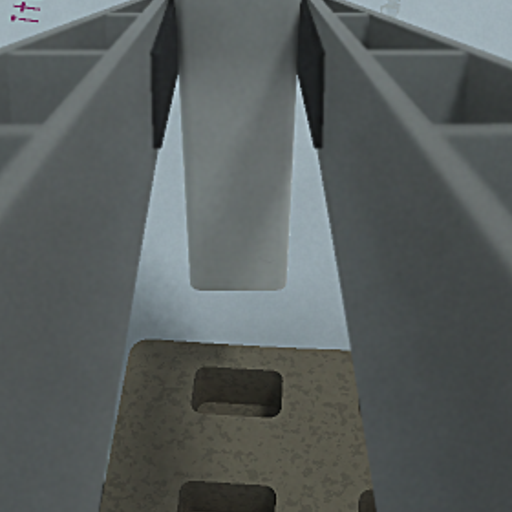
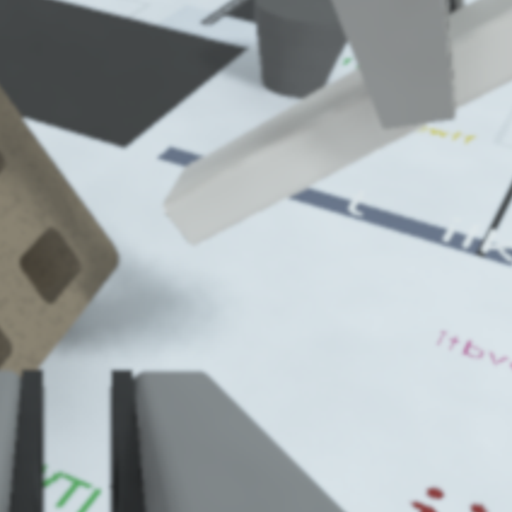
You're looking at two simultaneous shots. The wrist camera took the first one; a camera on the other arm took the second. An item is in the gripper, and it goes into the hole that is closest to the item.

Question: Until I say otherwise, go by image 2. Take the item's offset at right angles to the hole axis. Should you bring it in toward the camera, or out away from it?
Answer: In toward the camera
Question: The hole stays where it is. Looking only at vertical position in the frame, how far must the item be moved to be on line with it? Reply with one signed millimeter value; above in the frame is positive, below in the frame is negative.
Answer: +3 mm
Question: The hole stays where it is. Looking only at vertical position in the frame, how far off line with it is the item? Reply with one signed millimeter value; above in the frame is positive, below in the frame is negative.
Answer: -3 mm
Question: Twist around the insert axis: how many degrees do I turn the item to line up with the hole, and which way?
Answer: 4°, clockwise
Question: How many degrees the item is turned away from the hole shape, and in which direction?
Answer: 4° counterclockwise
